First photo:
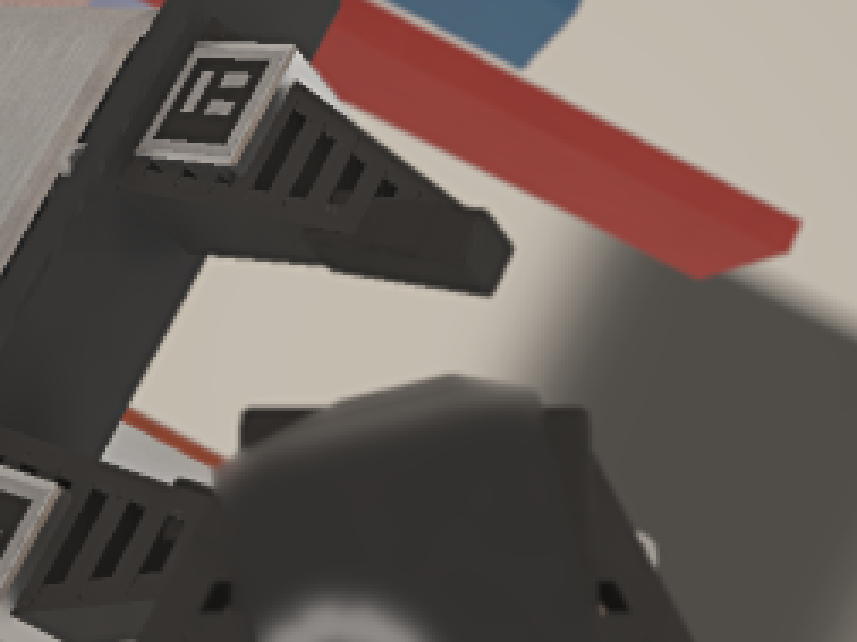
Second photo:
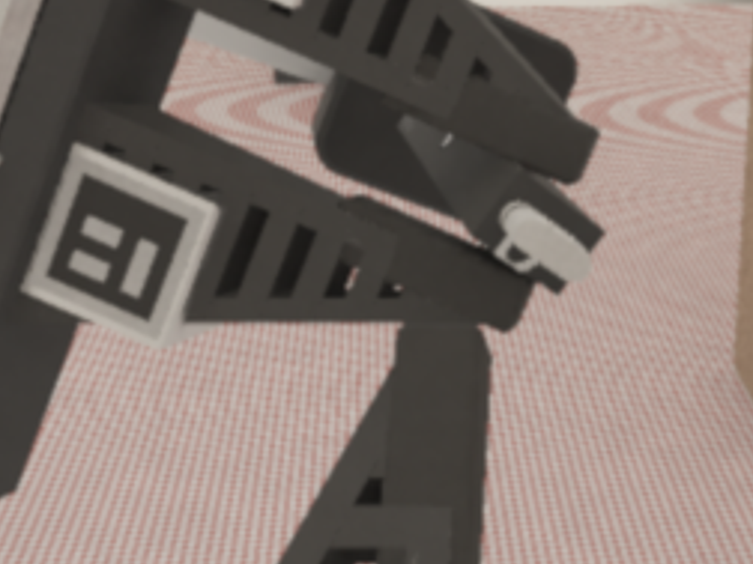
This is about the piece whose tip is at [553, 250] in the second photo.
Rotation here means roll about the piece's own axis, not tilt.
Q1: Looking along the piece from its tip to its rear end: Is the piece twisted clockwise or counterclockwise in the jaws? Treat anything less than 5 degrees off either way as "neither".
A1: clockwise

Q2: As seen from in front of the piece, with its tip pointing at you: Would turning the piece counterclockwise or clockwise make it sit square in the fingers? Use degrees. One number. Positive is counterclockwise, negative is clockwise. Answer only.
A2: +14

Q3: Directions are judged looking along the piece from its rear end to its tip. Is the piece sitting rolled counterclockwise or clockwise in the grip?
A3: counterclockwise

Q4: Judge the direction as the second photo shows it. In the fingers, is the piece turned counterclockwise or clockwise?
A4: clockwise
